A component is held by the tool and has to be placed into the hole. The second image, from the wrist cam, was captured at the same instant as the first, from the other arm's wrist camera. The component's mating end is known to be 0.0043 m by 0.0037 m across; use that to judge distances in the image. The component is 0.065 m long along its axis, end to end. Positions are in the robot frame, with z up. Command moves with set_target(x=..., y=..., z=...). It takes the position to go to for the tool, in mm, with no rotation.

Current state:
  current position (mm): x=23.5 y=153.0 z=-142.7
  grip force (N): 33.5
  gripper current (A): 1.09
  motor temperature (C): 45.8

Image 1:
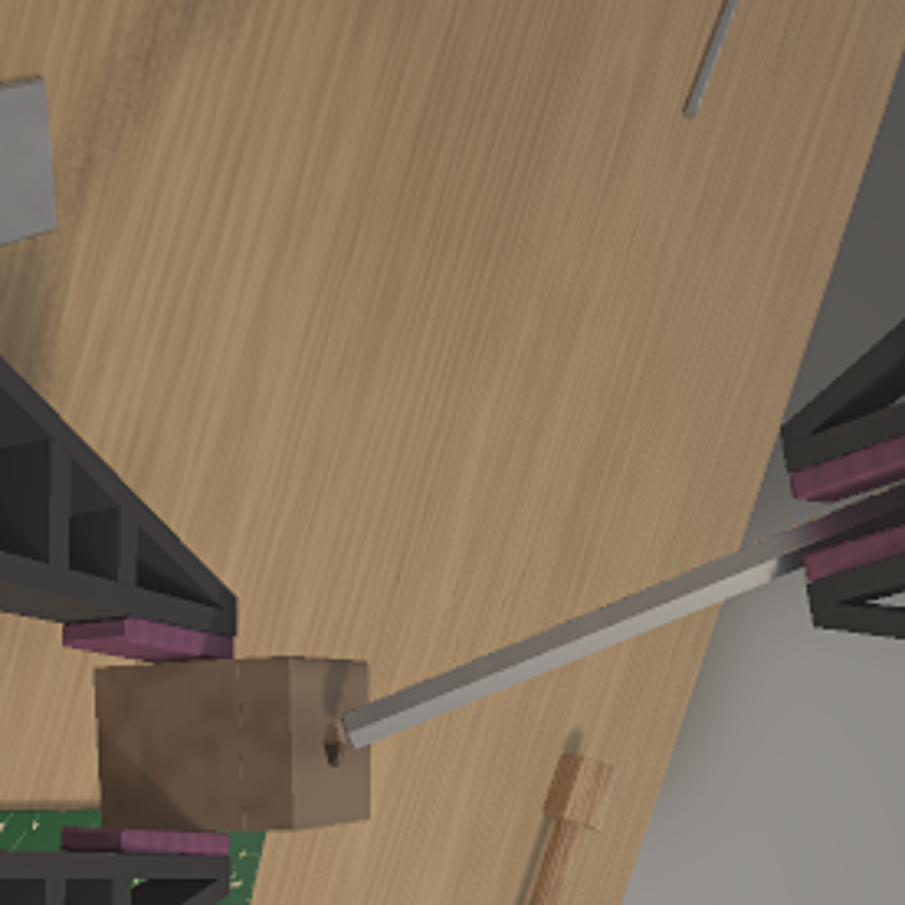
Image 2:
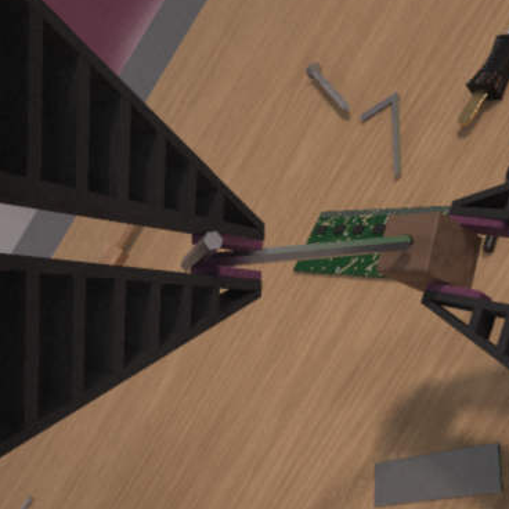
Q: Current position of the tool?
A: x=23.5 y=153.0 z=-142.7

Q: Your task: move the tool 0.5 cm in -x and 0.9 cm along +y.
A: set_target(x=18.5, y=162.0, z=-142.7)
